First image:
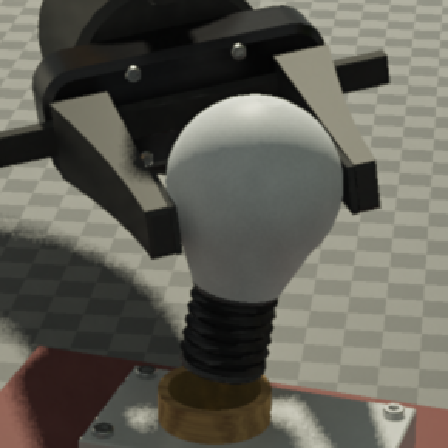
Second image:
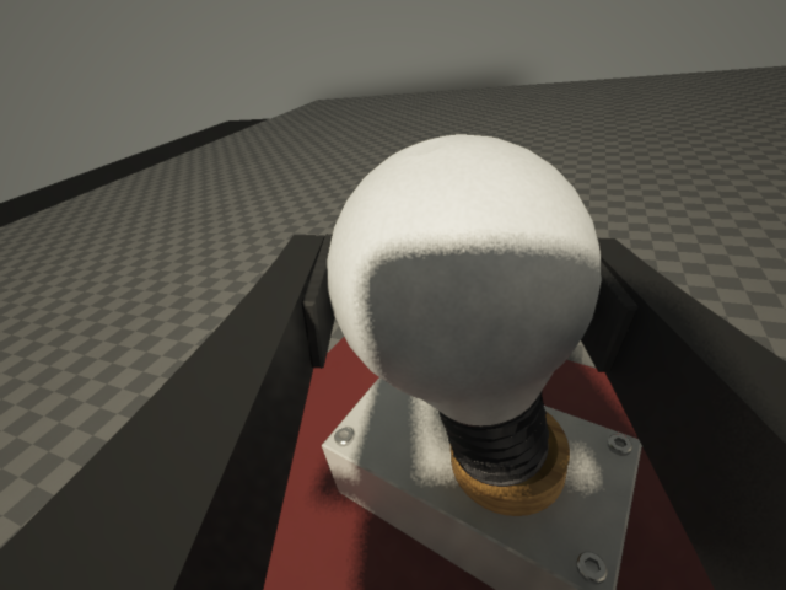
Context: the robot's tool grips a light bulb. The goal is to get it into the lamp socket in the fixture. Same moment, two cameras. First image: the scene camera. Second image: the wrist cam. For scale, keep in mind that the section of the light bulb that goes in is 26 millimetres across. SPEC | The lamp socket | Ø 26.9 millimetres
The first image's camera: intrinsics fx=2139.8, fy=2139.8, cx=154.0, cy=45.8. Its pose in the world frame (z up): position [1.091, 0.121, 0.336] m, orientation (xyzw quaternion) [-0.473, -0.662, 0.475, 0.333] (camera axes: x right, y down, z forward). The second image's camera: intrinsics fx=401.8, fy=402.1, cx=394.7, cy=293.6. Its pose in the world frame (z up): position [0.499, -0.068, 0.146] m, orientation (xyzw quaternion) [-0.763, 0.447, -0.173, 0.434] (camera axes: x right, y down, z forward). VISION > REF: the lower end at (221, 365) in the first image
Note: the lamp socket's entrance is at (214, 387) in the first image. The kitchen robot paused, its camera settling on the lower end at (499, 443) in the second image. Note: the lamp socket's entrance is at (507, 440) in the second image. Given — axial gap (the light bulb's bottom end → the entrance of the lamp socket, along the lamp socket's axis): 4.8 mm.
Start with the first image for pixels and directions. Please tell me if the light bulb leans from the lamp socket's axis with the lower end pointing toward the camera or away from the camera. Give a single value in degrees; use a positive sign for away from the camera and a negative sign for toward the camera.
-3

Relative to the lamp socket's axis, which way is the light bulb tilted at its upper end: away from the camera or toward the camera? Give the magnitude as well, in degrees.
3 degrees away

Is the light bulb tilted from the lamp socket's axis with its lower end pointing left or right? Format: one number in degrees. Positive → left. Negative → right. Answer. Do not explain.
9

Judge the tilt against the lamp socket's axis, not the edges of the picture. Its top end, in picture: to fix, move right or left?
left

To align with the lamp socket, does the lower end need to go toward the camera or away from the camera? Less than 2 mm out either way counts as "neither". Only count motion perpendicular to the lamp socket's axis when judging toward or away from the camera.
Toward

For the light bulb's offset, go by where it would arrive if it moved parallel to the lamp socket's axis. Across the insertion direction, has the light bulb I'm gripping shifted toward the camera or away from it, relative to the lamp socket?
It has shifted away from the camera.
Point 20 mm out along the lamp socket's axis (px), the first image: (214, 325)
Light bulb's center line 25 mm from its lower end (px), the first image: (235, 286)
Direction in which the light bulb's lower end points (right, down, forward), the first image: [-0.15, 0.95, 0.28]
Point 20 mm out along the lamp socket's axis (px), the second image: (510, 393)
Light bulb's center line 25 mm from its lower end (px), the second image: (484, 381)
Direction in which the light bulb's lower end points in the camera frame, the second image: [0.29, 0.79, 0.54]
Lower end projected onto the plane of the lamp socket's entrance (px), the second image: (499, 453)
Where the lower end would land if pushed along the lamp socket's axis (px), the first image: (221, 380)

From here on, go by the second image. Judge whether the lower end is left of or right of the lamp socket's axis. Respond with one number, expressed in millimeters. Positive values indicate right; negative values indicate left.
-2.1

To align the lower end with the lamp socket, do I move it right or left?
Right

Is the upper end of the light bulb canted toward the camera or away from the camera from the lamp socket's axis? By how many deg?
2 degrees toward

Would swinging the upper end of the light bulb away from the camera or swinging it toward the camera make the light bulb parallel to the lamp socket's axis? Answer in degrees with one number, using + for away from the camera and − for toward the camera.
2
